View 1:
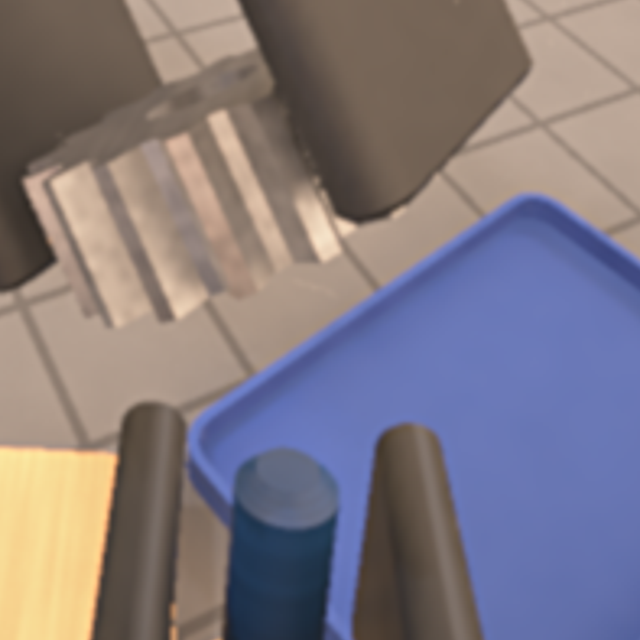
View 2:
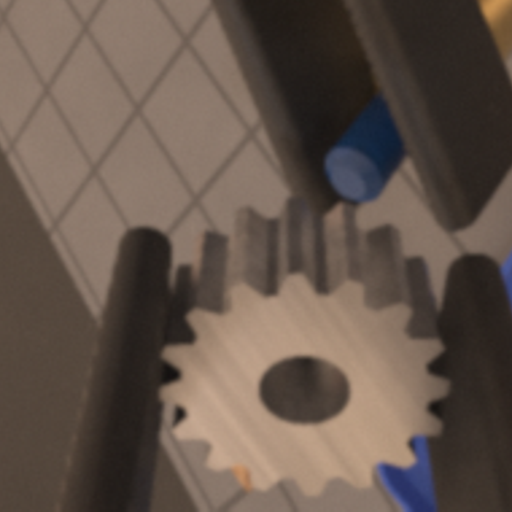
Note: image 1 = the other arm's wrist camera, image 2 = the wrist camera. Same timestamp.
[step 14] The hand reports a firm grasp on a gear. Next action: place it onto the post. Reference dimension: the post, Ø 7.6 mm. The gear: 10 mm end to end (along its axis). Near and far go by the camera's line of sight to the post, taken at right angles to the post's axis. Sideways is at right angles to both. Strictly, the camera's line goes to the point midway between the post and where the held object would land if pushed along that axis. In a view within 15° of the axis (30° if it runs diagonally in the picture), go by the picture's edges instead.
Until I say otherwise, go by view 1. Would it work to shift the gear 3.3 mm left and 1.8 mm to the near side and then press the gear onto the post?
Not yet. That move goes the wrong way. Tilt the gear's rear end 29 degrees right and 10 degrees to the near side, pivoting on its leading end. Move the gear 3.3 mm right and 1.8 mm to the near side. Then slide it straight on.
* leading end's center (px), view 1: (262, 222)
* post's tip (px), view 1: (288, 469)
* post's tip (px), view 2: (347, 183)
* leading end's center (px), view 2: (302, 305)
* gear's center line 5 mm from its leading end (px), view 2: (303, 346)
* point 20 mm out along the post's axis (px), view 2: (258, 303)
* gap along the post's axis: 17.7 mm
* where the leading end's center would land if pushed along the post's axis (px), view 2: (377, 196)
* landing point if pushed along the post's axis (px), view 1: (243, 445)
